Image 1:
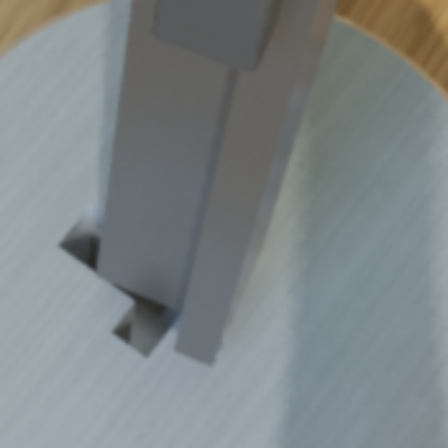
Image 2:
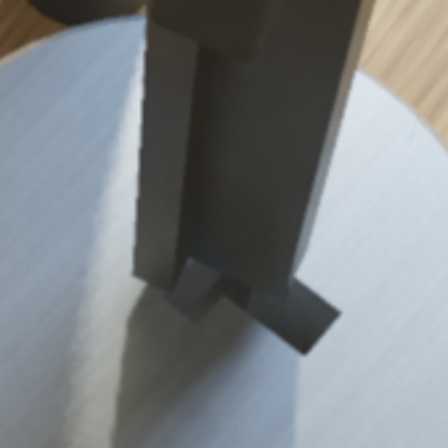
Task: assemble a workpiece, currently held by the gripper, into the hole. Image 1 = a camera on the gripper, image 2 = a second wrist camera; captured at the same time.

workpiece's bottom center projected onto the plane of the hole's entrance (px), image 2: (225, 258)
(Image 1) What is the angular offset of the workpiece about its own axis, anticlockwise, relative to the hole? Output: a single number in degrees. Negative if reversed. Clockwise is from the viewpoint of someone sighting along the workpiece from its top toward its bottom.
14
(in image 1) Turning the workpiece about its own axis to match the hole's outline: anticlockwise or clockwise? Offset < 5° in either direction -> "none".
clockwise
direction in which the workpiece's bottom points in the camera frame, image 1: [0.02, 0.49, 0.87]
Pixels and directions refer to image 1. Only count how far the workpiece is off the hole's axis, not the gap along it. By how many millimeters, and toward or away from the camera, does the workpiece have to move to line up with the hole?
3 mm away from the camera.
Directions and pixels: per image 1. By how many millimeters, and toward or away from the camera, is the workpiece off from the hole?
3 mm toward the camera.
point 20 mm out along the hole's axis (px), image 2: (281, 227)
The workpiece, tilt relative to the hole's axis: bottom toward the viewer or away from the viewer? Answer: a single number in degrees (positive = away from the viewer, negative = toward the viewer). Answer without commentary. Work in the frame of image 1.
-2
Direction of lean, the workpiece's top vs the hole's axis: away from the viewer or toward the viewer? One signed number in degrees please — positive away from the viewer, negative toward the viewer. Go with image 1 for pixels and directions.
2
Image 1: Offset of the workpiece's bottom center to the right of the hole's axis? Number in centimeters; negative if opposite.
0.5
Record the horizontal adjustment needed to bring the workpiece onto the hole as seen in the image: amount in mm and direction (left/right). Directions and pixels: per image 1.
5 mm left
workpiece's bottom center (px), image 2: (227, 248)
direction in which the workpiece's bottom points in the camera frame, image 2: [0.07, 0.44, 0.90]
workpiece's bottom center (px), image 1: (171, 282)
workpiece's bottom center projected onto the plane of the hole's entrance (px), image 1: (169, 292)
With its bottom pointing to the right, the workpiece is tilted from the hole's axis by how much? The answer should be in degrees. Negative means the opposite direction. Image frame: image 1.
-1
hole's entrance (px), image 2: (264, 289)
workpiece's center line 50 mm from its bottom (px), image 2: (257, 76)
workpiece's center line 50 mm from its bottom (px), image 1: (211, 95)
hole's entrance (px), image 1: (131, 263)
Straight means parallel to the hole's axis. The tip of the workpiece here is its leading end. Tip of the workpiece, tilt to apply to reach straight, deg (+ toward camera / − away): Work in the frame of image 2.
2°
